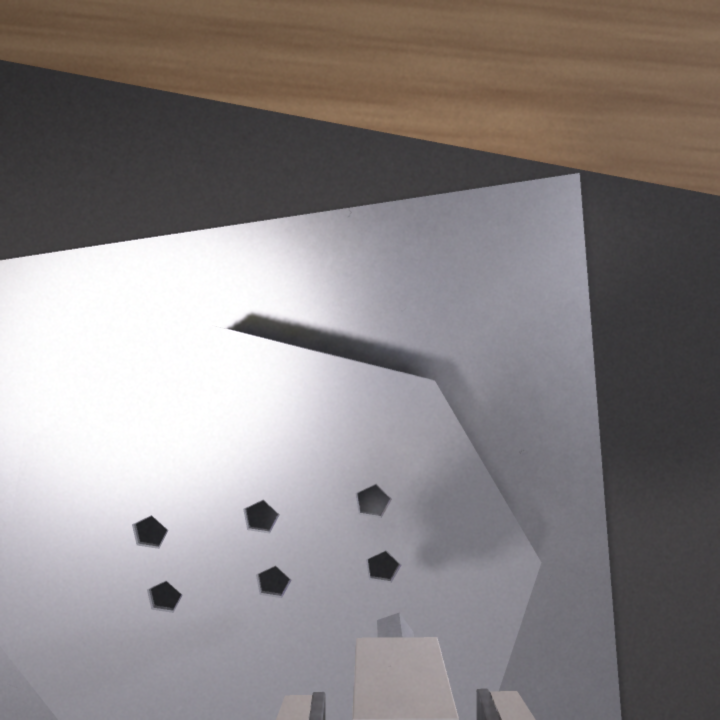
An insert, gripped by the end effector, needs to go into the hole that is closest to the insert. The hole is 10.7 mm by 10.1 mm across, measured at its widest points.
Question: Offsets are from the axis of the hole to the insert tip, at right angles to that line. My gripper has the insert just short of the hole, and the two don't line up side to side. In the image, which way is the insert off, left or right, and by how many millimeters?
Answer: Right, 1.5 mm
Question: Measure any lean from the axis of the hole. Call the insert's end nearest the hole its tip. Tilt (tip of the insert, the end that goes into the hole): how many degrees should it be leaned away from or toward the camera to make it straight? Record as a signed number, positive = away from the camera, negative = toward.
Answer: -12°
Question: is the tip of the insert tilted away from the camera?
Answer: yes
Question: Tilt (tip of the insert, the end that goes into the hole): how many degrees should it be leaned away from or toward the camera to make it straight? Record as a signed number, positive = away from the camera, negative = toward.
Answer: -12°
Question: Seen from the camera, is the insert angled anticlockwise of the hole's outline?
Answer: No
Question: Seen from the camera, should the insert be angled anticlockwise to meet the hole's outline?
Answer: Yes
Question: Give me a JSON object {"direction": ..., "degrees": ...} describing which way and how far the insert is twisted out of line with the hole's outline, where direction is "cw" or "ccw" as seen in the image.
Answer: {"direction": "cw", "degrees": 7}
